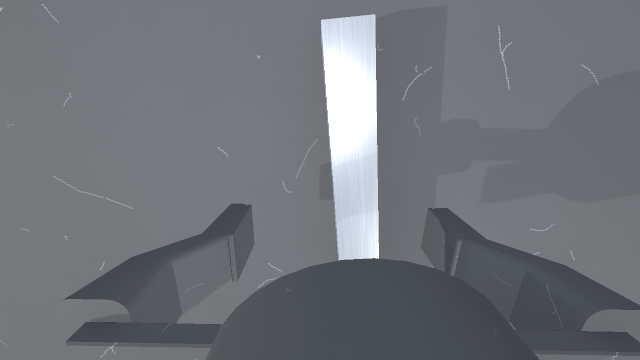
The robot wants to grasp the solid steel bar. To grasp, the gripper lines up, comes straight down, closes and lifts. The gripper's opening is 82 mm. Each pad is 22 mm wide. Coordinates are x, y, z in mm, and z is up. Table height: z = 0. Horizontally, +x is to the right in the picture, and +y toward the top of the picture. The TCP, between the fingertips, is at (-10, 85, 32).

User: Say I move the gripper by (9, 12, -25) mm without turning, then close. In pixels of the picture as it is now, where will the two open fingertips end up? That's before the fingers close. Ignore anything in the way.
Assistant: (279, 184) and (425, 187)

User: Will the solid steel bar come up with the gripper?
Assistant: Yes
